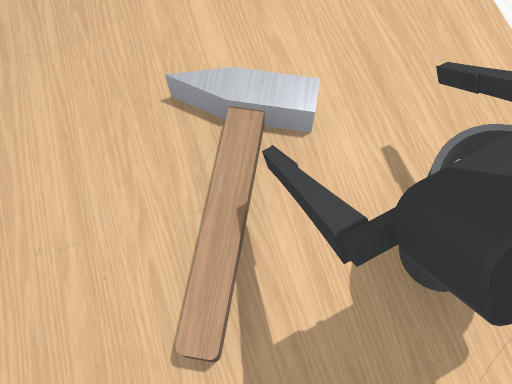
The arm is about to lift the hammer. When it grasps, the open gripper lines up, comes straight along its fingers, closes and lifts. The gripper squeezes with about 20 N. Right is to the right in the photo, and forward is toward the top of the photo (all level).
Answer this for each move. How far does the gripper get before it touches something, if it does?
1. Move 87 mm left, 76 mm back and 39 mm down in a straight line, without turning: About 13 mm
